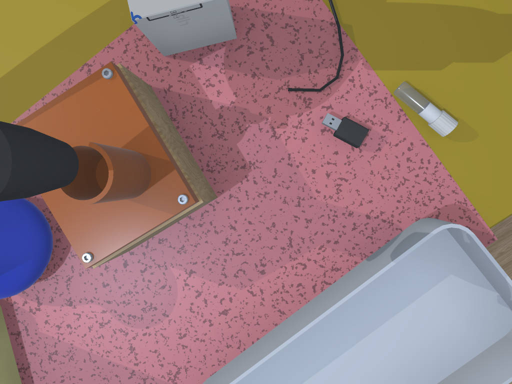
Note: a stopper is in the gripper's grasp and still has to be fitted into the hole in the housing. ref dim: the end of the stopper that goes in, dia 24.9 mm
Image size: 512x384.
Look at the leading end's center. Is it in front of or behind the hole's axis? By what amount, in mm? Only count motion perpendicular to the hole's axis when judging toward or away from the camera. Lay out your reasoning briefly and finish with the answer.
Leading end at (57, 164), hole at (82, 173)
Gap along the axis ≈ 20.9 mm
Pushed straight in, it lands at (87, 166)
Its miss has a component of 5.3 px toward the viewer
Scale that way ≈ 2.08 px/mm
Offset = 5.3 / 2.08 = 2.5 mm
=> In front, 2.5 mm
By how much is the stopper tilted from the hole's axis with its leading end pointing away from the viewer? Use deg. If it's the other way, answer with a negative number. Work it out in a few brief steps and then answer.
If it were straight, the stopper would be seen about 35° from end-on
It's seen about 40° from end-on
Its tail end leans 40 - 35 = 5° away from the viewer, so its leading end points toward the viewer
=> -5
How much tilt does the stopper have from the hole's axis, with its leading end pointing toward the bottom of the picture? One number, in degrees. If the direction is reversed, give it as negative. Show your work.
Leading end at (57, 164)
20 mm back along its center line: (13, 162)
If it were straight, that would be at (17, 161)
The difference has a component of 0.8 px toward the bottom of the picture
At about 2.96 px/mm, that's 0.8 / 2.96 = 0.3 mm
Its tail end leans asin(0.3 / 20) = 1° that way, so its leading end points toward the top of the picture
=> -1
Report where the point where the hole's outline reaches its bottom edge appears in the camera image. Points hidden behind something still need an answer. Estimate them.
(81, 200)
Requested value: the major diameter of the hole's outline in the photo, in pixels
55 px
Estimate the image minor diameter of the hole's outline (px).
52 px
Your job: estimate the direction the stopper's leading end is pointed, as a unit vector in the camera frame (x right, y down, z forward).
[0.14, -0.05, 0.99]
